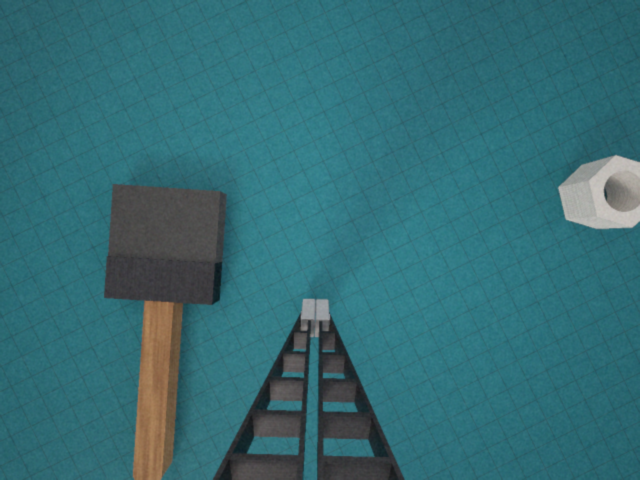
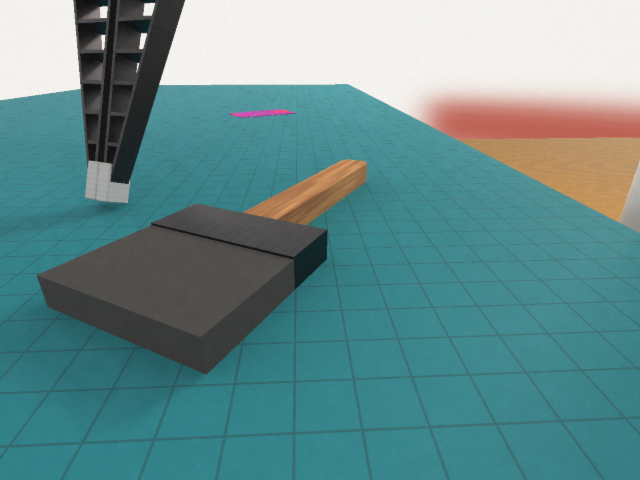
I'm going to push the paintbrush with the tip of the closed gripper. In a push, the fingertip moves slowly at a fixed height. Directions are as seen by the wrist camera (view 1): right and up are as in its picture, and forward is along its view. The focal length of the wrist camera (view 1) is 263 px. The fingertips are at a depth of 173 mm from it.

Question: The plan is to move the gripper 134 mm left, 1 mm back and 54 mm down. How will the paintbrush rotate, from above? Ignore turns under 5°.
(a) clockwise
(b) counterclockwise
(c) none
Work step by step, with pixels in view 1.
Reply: The push goes from (315, 307) to (110, 390).
In view 1, it goes mostly left.
The center of mass is at (164, 293).
The push's line passes below the center of mass.
Pushing left, below the center of mass, turns it clockwise.
Answer: a
